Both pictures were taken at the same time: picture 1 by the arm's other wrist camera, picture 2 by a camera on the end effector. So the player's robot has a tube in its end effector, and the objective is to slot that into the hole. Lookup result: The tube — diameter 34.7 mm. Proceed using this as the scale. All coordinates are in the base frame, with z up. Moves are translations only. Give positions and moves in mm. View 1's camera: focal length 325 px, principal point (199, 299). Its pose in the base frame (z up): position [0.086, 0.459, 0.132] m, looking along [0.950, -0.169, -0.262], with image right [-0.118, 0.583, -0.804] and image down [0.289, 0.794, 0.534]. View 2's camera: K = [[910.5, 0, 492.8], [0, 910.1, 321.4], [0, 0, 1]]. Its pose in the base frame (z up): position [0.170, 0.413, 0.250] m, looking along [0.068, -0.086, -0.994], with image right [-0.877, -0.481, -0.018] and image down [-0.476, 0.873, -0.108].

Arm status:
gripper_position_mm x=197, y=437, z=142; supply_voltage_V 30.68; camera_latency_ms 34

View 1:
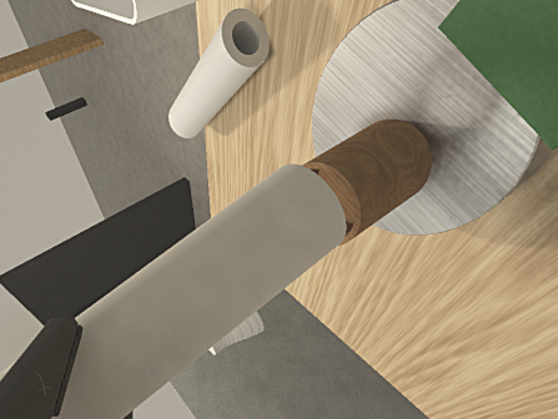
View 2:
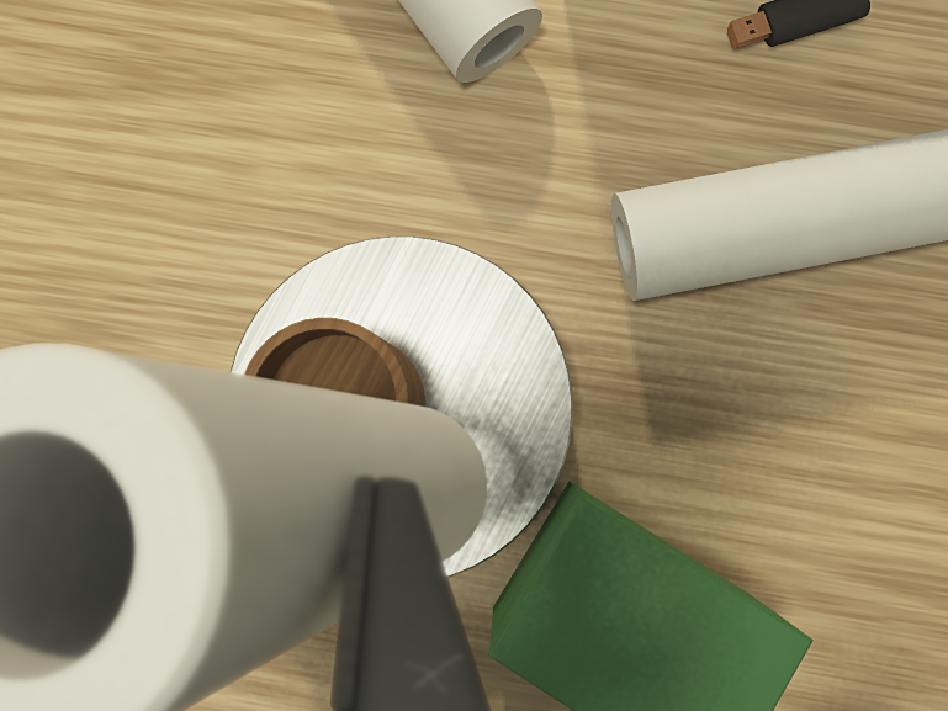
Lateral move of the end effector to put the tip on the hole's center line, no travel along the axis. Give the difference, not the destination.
x=31, y=-4, z=0
